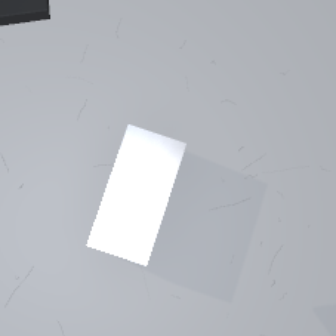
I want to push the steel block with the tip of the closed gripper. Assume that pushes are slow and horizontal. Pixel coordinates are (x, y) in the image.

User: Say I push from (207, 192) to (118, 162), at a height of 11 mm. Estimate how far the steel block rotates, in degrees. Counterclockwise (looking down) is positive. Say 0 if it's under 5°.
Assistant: 59
